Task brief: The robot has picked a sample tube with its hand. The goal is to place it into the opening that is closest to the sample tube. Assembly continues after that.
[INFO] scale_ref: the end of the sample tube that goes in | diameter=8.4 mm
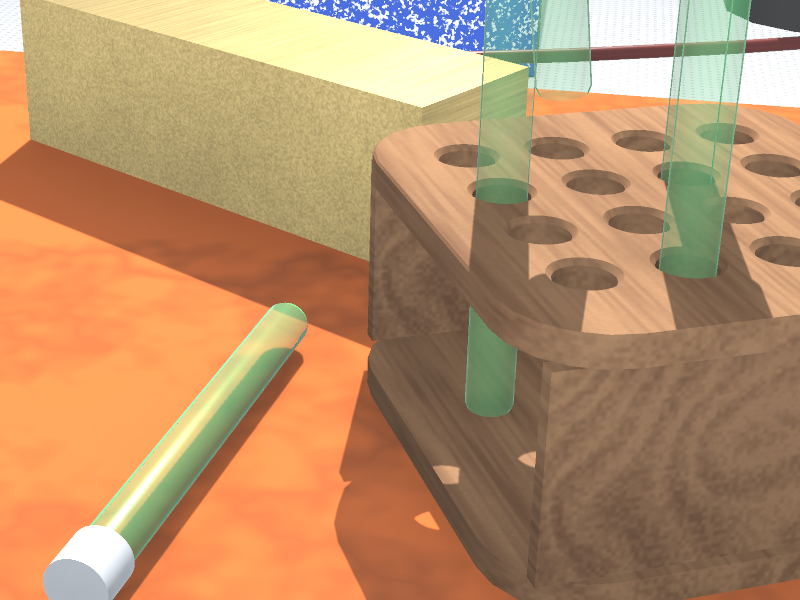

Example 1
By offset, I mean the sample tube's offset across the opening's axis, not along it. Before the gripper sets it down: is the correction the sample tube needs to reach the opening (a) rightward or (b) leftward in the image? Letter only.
b
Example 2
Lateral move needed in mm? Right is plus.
-2 mm
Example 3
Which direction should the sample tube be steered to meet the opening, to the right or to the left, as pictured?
It should be steered to the left.
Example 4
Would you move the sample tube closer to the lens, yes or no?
Yes
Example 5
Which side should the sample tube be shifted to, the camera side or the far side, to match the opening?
The camera side, 3 mm.
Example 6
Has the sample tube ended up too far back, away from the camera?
Yes
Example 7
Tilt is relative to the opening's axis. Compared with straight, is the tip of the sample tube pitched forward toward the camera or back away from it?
The tip is pitched back away from the camera.
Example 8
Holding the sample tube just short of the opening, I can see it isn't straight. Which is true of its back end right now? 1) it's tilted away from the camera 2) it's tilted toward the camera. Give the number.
2
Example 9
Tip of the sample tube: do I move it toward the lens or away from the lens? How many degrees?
Toward the lens, 3°
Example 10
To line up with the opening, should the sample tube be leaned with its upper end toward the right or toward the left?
Its upper end should be leaned toward the right.
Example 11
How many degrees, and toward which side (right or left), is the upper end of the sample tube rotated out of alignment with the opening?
7° to the left
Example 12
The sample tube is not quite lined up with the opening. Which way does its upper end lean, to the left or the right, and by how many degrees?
To the left, 7°
